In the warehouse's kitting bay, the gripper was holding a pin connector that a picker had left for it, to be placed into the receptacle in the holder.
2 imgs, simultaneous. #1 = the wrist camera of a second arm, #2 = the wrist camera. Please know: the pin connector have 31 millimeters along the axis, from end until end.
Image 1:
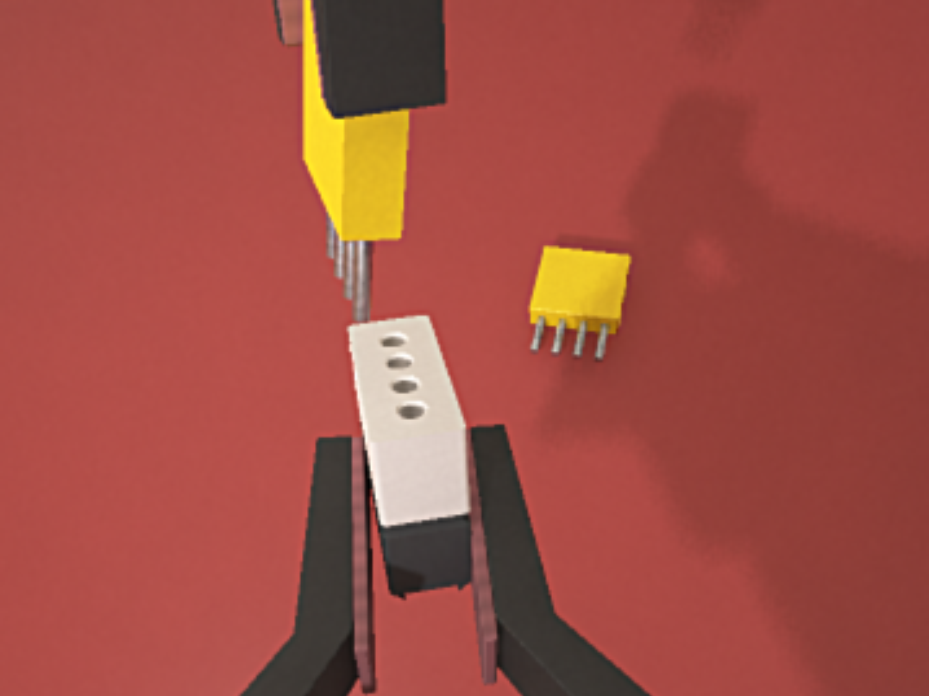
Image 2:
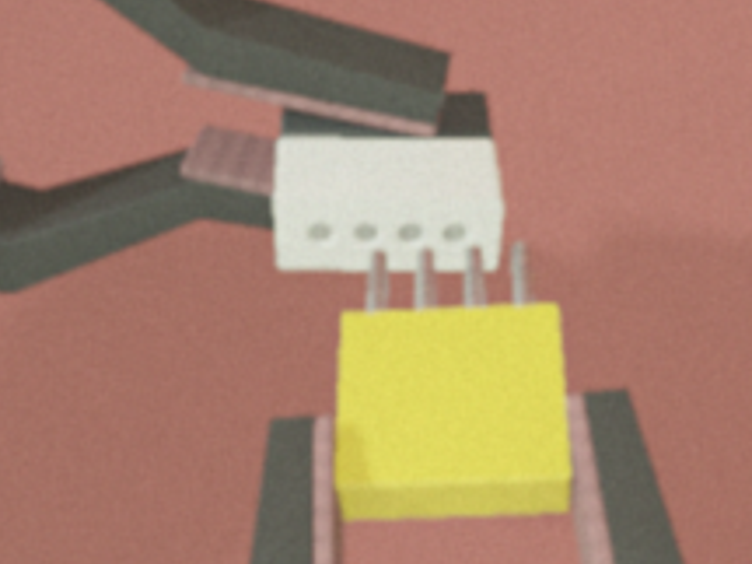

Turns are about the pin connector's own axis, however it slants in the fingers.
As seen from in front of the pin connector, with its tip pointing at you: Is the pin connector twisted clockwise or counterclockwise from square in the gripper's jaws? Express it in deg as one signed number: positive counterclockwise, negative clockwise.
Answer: 0
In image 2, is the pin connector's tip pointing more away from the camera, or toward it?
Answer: Away
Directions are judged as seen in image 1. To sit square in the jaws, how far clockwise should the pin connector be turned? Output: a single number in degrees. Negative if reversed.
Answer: 0
